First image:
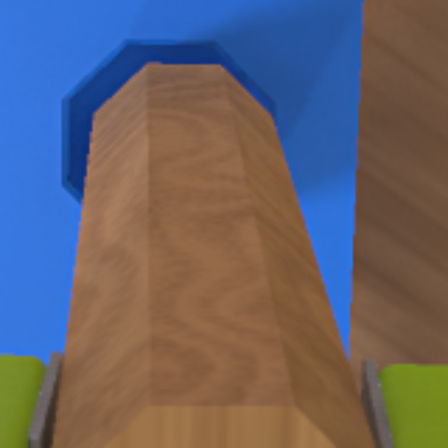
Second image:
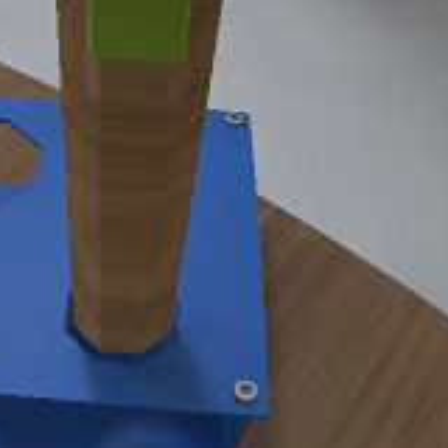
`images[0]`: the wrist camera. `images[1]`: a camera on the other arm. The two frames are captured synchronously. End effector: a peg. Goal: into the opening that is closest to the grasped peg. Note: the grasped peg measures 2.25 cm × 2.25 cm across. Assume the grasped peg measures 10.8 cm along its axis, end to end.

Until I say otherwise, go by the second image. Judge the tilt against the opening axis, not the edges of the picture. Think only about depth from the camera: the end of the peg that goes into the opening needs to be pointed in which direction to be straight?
Toward the camera
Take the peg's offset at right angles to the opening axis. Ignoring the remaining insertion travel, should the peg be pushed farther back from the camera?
Yes.
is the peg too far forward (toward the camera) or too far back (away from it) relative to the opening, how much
too far forward, 1.9 mm
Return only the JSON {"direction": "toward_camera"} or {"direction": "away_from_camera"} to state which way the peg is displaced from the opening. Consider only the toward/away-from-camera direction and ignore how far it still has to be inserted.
{"direction": "toward_camera"}
